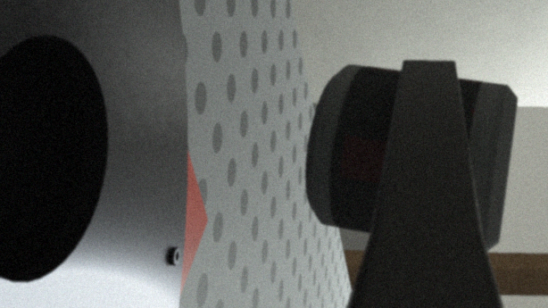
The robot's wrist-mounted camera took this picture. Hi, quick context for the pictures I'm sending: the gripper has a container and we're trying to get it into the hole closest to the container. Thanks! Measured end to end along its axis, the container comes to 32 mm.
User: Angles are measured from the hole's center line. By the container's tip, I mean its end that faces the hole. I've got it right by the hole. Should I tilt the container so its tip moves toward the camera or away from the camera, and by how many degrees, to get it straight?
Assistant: Tip toward the camera, 8°
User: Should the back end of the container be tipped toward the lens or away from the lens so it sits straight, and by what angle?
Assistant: Away from the lens, 8°
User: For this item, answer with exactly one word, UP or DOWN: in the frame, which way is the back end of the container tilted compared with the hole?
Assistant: DOWN
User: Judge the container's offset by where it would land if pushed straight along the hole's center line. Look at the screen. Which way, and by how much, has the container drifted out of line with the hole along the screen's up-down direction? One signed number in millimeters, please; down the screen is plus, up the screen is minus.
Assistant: -2.9 mm
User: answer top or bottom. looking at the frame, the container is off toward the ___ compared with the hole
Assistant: top
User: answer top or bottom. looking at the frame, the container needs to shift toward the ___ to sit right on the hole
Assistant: bottom
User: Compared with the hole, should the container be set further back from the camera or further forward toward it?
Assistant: Further forward
